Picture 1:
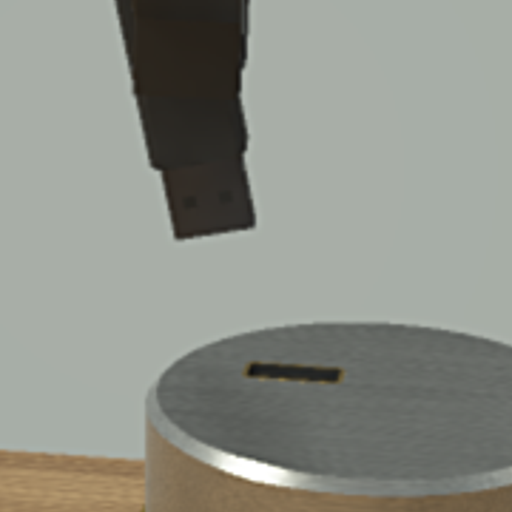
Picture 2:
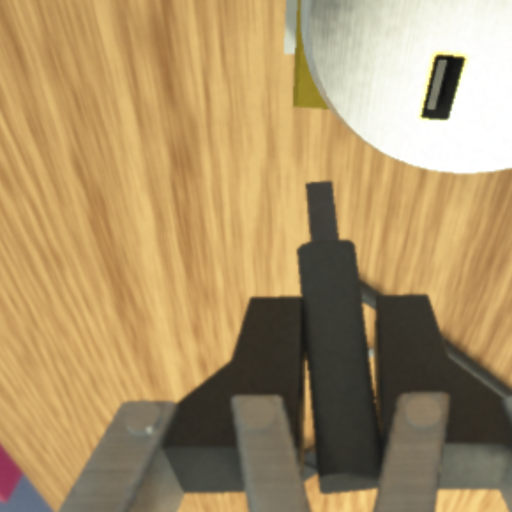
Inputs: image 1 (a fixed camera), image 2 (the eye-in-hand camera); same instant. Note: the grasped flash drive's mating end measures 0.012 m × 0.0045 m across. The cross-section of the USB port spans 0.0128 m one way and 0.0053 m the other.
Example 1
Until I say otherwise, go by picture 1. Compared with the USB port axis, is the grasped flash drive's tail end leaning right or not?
No
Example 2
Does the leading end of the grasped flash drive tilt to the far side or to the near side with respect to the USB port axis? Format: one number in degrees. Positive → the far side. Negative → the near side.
+5
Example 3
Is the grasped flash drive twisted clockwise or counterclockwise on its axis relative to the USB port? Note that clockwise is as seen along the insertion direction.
Counterclockwise
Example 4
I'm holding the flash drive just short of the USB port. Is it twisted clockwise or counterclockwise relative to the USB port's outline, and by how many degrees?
Counterclockwise, 6 degrees.
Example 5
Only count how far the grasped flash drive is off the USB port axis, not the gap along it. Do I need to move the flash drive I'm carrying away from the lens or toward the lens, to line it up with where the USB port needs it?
I need to move it toward the lens.
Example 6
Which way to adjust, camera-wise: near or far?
Near.
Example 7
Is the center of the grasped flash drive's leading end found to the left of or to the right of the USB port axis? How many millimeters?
Left, 11.6 mm
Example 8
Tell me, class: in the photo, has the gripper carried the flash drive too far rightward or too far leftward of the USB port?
It has carried it too far leftward.
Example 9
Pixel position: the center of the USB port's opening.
(293, 372)
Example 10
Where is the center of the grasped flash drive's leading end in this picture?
(215, 229)
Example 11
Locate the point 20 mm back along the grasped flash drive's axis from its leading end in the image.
(189, 102)
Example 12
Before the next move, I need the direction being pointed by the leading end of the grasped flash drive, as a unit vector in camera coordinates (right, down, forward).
[0.19, 0.92, 0.34]
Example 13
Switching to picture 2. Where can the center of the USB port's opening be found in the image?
(442, 88)
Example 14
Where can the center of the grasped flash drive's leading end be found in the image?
(319, 201)
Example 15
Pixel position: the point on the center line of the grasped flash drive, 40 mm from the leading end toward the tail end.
(343, 421)
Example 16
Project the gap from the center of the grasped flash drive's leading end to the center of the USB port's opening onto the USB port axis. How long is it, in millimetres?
14.0 mm
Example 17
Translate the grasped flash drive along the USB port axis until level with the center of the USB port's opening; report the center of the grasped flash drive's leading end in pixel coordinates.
(320, 147)
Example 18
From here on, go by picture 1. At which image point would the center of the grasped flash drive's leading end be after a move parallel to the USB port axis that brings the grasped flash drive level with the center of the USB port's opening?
(214, 319)
